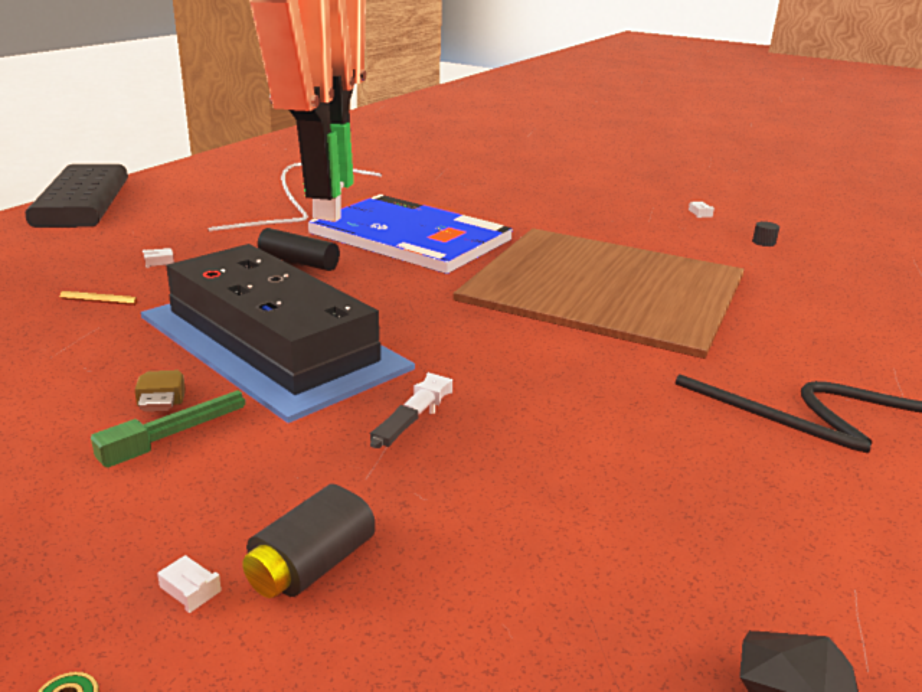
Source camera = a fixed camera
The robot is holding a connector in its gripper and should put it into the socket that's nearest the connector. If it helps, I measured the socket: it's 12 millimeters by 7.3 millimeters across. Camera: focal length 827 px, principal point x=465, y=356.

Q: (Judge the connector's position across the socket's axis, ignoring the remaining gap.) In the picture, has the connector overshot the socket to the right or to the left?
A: It has overshot to the left.
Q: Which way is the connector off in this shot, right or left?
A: It's off to the left.
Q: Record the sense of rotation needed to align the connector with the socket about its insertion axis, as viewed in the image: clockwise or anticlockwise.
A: clockwise
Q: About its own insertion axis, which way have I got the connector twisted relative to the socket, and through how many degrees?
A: Counterclockwise, through 31 degrees.
